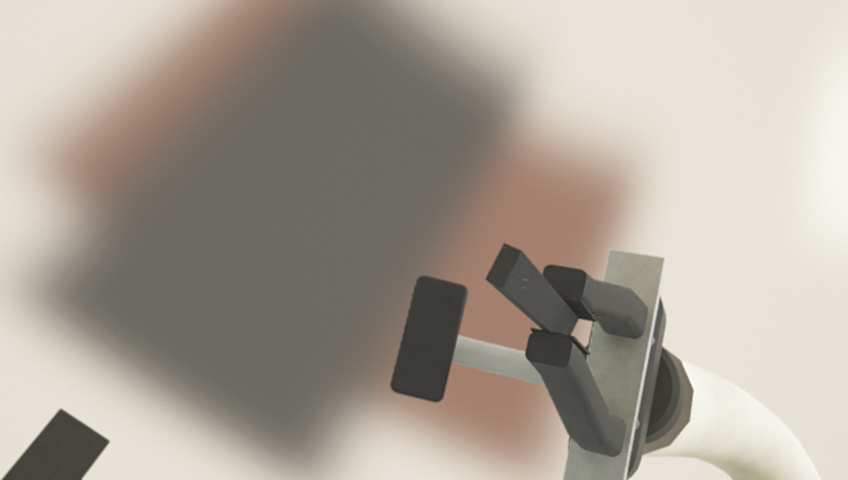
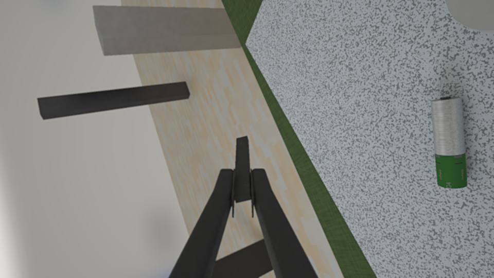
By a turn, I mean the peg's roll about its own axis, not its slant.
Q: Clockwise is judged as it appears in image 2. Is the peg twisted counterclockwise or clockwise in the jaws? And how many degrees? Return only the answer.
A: 15° counterclockwise
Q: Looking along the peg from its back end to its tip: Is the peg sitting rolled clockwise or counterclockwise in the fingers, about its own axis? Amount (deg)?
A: 15° counterclockwise
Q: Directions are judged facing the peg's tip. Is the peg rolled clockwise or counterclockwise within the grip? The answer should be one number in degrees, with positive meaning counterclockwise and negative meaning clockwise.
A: -15
